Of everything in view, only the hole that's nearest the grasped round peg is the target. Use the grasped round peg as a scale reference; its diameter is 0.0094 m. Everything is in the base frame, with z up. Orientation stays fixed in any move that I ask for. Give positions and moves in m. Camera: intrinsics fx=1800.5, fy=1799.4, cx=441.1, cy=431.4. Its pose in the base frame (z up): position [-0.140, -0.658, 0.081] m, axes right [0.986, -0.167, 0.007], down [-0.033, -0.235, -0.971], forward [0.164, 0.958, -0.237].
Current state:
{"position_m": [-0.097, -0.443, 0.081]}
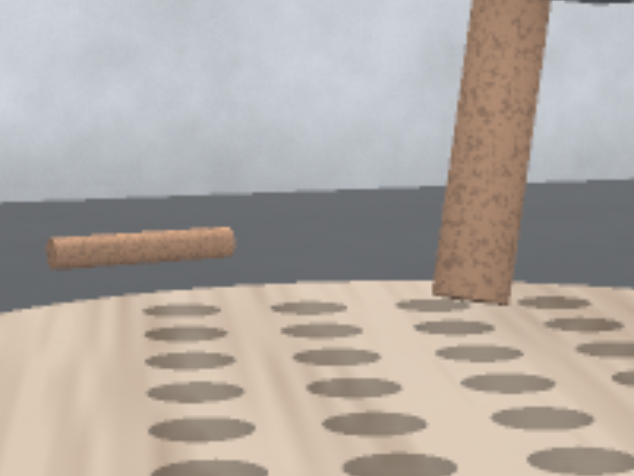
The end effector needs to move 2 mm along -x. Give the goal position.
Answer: [-0.099, -0.443, 0.081]
